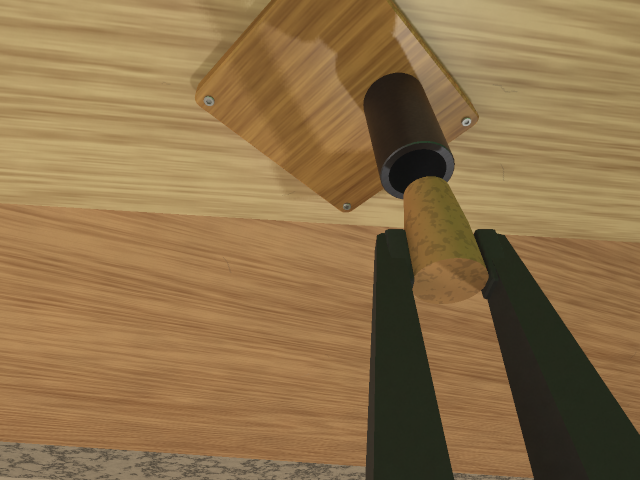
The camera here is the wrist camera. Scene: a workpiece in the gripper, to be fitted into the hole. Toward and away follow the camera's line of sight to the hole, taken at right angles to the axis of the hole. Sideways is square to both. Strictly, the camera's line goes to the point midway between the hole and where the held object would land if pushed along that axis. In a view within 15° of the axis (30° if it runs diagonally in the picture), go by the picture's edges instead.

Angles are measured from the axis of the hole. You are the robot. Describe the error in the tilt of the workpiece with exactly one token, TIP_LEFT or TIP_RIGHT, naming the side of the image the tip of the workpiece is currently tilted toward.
TIP_RIGHT
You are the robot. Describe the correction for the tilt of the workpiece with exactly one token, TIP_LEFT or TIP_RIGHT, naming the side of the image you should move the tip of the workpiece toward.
TIP_LEFT
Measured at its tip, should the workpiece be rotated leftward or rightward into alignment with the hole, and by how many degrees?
Leftward, 3°
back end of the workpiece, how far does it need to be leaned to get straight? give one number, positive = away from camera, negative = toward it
+2°
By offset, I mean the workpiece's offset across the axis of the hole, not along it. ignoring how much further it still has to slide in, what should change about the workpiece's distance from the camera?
make it farther
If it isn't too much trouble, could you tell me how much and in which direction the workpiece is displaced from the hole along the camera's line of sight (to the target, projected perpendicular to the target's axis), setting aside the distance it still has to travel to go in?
1.7 mm toward the camera
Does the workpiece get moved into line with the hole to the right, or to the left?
left
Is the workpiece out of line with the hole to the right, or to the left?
right
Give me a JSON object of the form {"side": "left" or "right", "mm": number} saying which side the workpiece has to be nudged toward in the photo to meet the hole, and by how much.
{"side": "left", "mm": 0.7}
